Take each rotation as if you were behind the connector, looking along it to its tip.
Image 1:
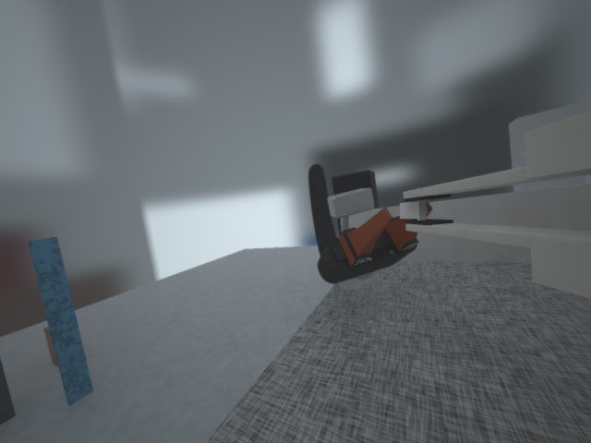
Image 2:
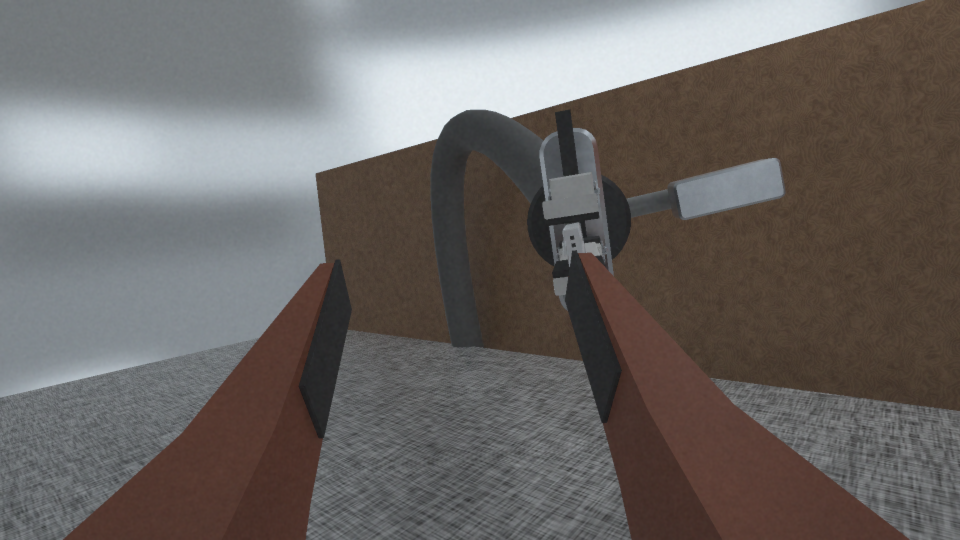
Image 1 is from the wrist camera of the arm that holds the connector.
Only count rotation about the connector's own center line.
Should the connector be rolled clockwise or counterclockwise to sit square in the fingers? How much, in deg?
Counterclockwise, 4°
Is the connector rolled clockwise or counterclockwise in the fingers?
Clockwise
